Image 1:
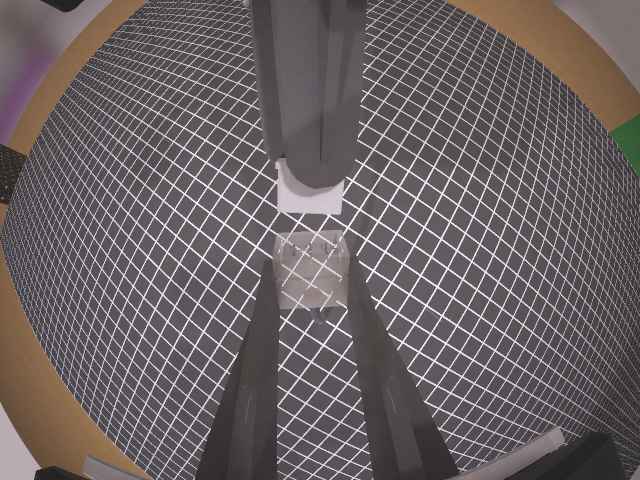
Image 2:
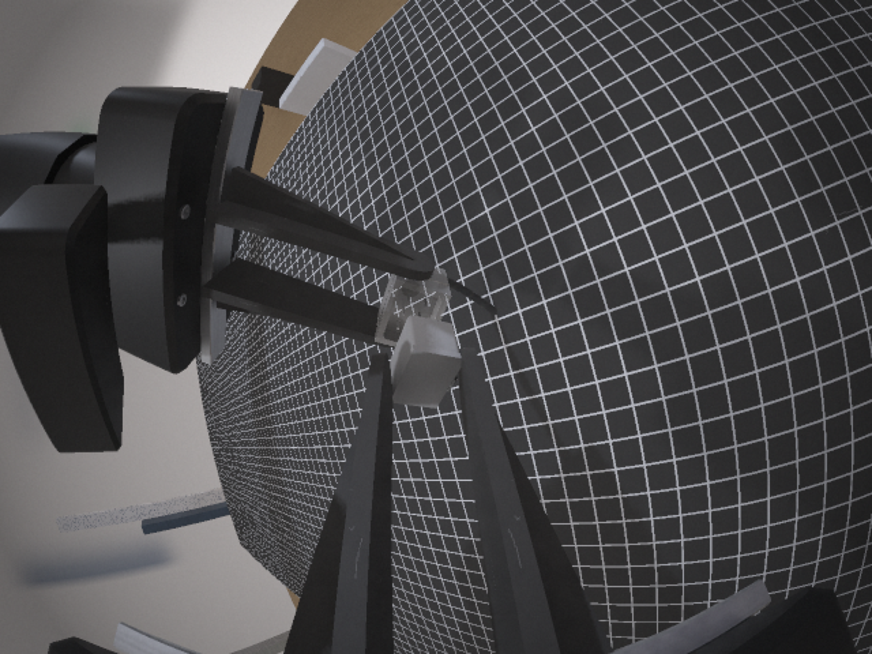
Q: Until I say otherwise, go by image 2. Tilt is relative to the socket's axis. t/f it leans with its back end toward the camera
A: false
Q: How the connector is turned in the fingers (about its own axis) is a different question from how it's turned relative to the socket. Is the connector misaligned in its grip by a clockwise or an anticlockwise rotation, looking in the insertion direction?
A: Clockwise
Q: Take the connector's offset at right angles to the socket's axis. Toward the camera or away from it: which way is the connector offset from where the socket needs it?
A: Away
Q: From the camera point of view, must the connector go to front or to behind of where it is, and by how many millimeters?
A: To front, 1.1 mm
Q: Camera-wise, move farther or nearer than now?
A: Nearer
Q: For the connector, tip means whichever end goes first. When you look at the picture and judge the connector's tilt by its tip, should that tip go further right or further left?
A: The tip should go further right.
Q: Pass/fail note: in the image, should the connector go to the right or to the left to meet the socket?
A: To the left
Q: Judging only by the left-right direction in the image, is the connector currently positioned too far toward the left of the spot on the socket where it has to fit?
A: No
